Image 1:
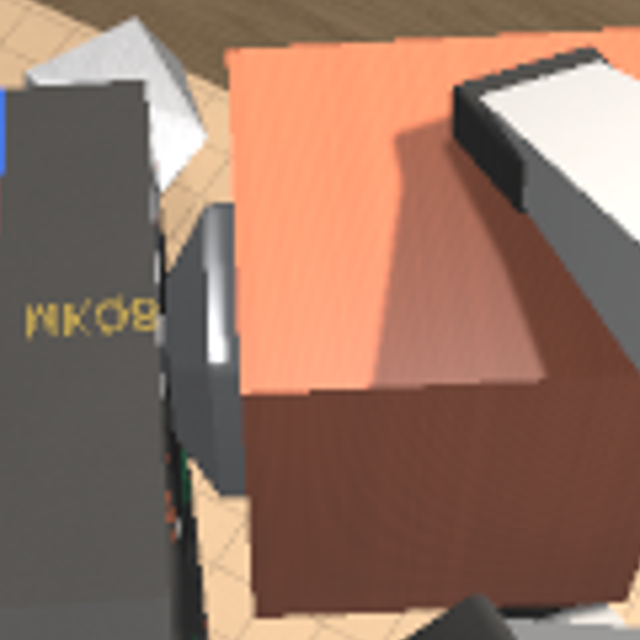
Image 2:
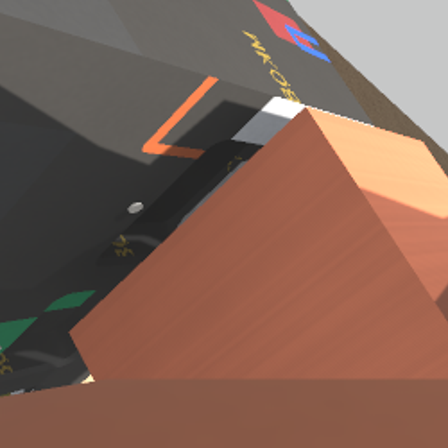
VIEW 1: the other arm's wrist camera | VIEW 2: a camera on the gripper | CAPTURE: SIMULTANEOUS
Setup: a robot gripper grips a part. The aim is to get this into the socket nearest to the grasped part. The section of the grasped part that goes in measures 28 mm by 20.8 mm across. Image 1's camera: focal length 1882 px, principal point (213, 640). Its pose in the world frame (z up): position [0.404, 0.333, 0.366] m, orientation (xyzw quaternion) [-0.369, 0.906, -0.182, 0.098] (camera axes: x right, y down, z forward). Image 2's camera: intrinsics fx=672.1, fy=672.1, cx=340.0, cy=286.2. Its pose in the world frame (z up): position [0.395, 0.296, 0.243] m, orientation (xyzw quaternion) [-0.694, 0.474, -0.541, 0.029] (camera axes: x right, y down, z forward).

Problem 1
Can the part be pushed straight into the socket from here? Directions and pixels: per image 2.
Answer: Not yet. Move the part 5.6 mm left and 0.8 mm towards the camera. Then push it straight in.
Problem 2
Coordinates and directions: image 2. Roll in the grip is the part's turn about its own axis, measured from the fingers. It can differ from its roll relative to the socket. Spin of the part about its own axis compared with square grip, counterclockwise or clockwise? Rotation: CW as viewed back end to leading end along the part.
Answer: counterclockwise
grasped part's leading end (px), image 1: (170, 359)
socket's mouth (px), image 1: (171, 409)
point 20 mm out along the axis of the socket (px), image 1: (356, 397)
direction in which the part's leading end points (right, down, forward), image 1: [-1.00, 0.04, 0.03]
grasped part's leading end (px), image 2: (232, 192)
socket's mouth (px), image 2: (200, 207)
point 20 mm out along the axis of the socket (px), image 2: (265, 312)
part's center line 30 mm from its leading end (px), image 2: (329, 351)
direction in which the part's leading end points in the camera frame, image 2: [-0.52, -0.83, 0.19]
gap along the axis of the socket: 0.3 mm
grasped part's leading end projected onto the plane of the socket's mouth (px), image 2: (231, 191)
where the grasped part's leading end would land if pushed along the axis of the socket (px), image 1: (167, 359)
